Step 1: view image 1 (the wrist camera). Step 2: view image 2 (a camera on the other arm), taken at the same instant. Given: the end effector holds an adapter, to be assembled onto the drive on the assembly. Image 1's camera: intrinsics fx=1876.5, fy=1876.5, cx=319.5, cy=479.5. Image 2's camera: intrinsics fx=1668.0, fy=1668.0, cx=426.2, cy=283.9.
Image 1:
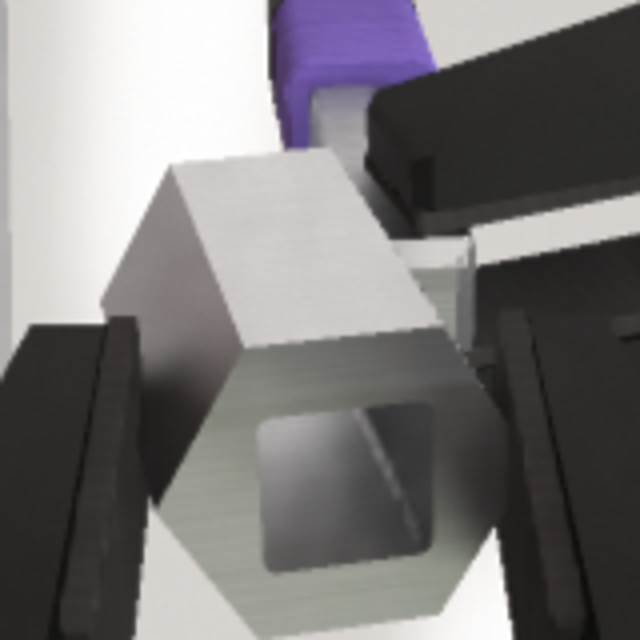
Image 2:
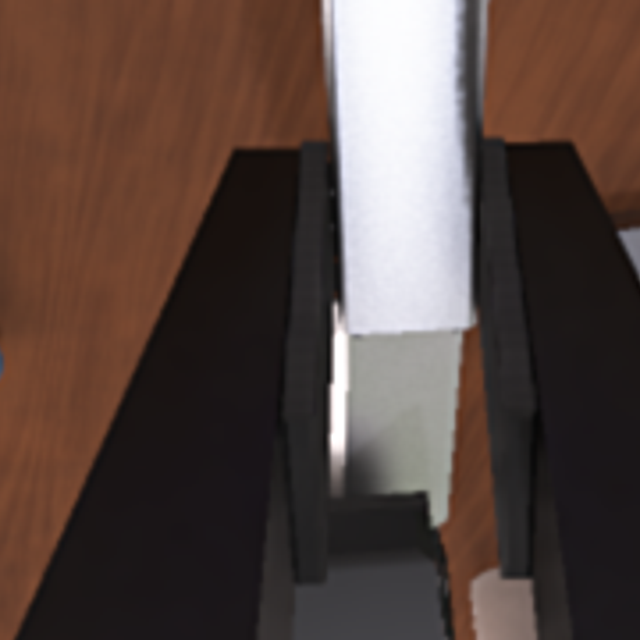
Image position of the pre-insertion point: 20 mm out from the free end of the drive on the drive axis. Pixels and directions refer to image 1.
(439, 418)
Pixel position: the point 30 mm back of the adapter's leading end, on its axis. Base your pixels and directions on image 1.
(323, 434)
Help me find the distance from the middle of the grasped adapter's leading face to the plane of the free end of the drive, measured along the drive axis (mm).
3.4 mm
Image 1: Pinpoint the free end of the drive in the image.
(410, 310)
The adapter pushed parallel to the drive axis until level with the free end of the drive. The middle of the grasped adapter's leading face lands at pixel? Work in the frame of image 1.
(253, 266)
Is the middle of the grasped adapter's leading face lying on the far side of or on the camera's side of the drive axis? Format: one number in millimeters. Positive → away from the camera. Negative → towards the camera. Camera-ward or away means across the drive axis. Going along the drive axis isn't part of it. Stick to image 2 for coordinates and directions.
14.6
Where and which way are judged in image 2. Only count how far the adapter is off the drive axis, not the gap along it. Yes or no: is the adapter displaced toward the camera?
No
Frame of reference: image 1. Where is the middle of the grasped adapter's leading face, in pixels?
(255, 282)
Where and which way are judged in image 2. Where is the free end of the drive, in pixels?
(403, 295)
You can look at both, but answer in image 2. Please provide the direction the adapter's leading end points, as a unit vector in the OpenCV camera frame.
[0.05, -0.77, -0.63]
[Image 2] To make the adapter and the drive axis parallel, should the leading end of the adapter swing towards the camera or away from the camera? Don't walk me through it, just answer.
Towards
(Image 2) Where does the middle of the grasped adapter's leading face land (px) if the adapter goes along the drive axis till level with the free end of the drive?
(340, 191)
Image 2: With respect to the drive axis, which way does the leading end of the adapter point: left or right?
Right
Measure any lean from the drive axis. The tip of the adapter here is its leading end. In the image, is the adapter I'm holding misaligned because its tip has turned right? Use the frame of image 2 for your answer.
Yes
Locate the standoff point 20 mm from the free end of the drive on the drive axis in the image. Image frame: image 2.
(405, 426)
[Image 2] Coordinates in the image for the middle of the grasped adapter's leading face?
(341, 215)
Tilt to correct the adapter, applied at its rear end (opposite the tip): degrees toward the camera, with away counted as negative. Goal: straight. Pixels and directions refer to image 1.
-2°
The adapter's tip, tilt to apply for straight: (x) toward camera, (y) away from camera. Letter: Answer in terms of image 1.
x
